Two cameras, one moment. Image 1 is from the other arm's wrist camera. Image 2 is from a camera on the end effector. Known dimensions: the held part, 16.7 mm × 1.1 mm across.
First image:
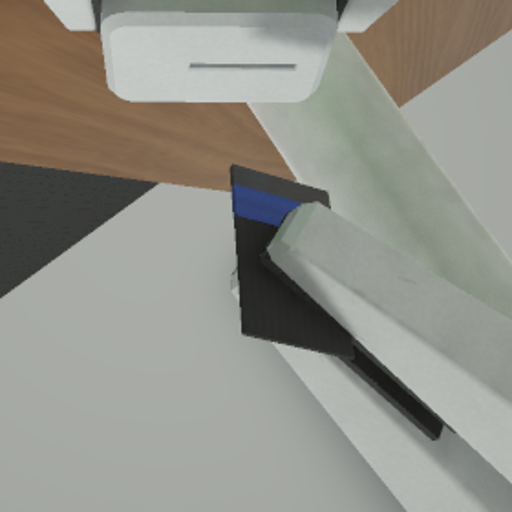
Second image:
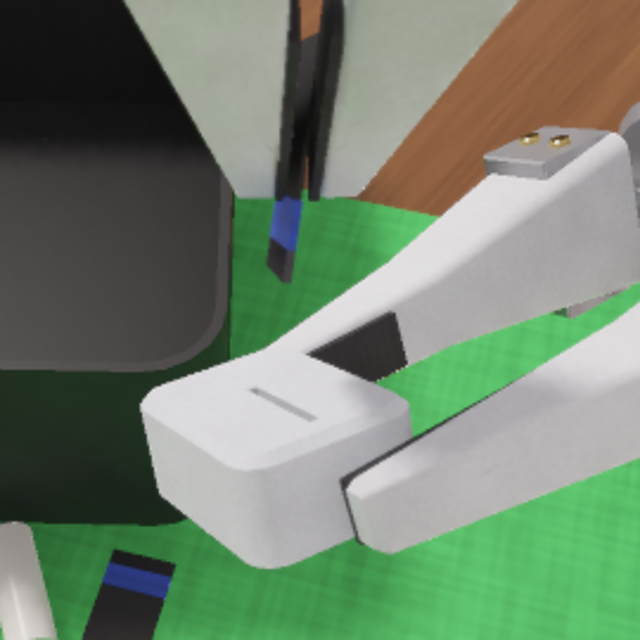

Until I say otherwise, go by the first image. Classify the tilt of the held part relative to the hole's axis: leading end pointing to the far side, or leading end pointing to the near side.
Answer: Far side

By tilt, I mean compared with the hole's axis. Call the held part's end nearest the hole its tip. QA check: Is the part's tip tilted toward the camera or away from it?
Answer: The tip is tilted 19° away from the camera.

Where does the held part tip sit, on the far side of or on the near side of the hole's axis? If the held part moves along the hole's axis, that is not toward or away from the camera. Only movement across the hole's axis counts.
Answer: Far side

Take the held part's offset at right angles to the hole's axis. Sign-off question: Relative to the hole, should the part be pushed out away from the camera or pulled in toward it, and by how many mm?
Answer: In toward the camera, 0.9 mm

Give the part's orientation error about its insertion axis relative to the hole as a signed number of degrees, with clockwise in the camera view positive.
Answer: 23°

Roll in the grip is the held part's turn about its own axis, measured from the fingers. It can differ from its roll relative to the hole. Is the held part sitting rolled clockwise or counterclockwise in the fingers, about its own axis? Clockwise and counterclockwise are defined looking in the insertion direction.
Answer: Counterclockwise

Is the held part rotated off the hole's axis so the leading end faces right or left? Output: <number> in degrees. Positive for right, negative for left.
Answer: -3
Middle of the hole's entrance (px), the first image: (242, 67)
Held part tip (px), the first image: (279, 179)
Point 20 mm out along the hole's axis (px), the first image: (245, 180)
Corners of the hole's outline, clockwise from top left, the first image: (189, 64), (296, 65), (295, 70), (189, 69)
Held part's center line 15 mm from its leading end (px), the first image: (289, 258)
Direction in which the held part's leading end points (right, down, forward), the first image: [0.00, -0.75, 0.66]
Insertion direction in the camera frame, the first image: [0.01, -0.93, 0.37]
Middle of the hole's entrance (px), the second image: (282, 402)
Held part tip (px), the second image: (277, 274)
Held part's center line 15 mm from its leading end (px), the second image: (294, 155)
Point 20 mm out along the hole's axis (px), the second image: (259, 264)
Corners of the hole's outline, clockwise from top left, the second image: (247, 388), (257, 385), (320, 416), (310, 420)
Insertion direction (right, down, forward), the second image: [0.18, 0.91, 0.37]
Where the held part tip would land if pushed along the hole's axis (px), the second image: (300, 412)
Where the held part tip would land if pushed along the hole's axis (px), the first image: (274, 68)

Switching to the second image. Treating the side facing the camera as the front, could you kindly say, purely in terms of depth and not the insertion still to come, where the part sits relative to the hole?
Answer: In front of it

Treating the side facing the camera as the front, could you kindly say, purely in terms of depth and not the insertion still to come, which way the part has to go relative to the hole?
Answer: Toward the back
